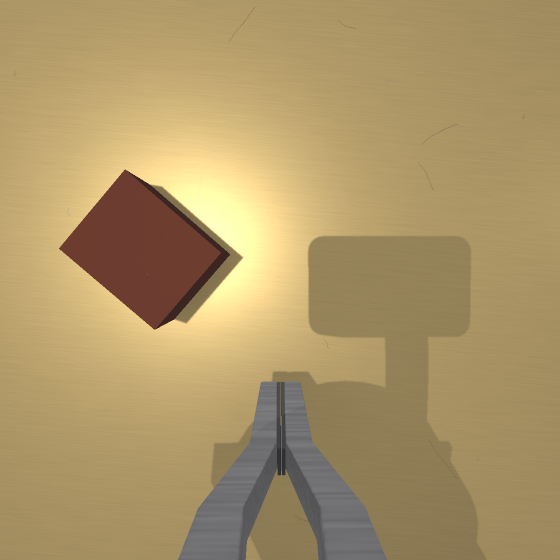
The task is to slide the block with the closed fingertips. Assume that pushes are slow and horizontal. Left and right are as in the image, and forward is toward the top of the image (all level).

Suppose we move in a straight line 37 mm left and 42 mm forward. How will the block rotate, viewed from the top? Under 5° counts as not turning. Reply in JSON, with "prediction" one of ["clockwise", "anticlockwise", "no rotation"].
{"prediction": "no rotation"}

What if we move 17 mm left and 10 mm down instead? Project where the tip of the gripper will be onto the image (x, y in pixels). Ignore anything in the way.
(236, 384)

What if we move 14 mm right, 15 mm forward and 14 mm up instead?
(325, 366)

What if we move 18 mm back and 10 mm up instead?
(280, 461)

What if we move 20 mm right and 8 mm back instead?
(337, 417)

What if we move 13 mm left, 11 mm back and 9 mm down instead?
(246, 413)

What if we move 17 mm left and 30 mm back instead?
(233, 476)
